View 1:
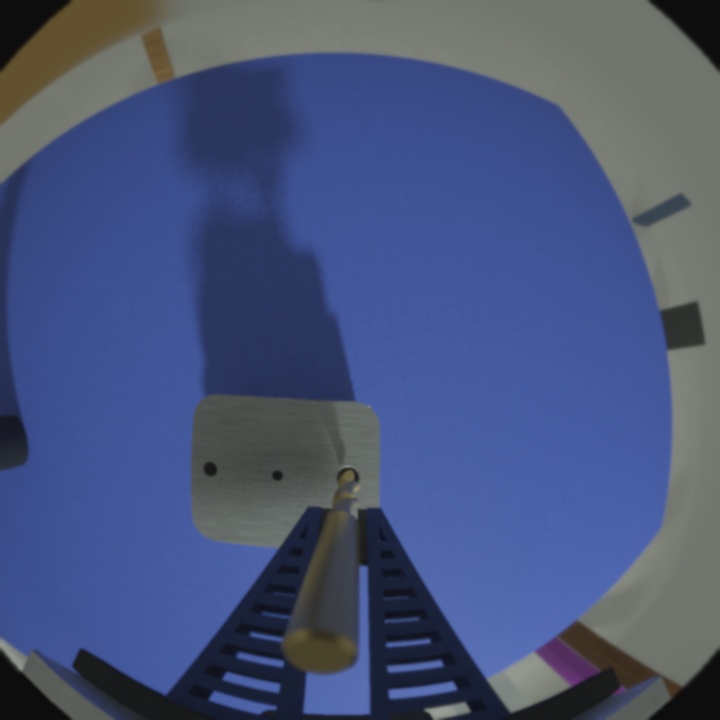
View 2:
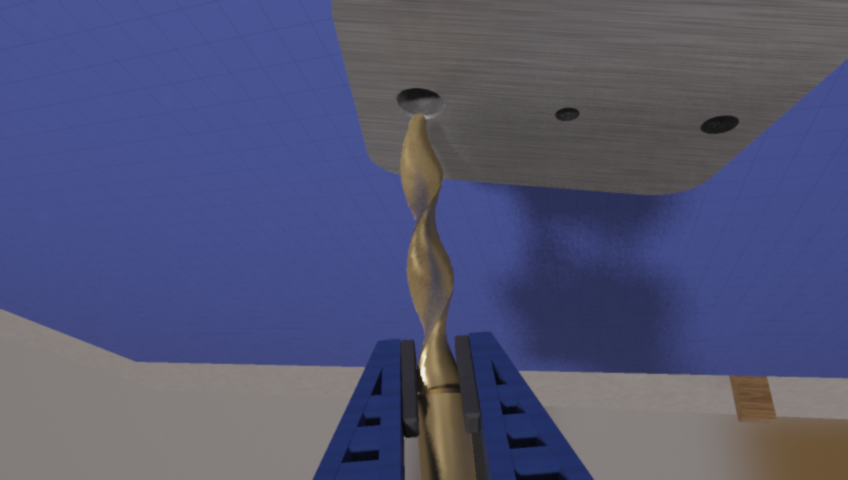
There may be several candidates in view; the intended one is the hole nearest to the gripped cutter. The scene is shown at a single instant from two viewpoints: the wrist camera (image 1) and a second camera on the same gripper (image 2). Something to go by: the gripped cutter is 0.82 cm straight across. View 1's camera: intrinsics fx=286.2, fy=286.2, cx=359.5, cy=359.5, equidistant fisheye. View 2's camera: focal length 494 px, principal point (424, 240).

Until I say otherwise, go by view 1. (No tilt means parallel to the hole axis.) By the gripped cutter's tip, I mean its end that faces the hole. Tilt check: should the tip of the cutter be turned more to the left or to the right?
left

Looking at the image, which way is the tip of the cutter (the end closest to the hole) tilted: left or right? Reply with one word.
right

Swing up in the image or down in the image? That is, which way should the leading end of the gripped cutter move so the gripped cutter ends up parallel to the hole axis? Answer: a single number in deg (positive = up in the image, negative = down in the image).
-4

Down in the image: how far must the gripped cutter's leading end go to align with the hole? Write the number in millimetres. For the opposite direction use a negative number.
0.0
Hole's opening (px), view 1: (348, 477)
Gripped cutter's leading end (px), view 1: (349, 479)
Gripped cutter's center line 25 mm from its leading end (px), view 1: (346, 496)
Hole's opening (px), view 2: (419, 104)
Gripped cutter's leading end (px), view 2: (417, 126)
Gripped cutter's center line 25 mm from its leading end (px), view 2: (427, 240)
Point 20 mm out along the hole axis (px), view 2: (409, 193)
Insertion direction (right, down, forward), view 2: [0.10, -0.94, 0.34]
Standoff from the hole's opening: 5.3 mm
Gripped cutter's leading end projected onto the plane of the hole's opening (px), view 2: (420, 104)
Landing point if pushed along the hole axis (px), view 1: (347, 477)

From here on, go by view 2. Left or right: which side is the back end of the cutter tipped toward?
Right

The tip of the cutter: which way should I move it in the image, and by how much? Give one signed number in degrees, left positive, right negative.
-9°
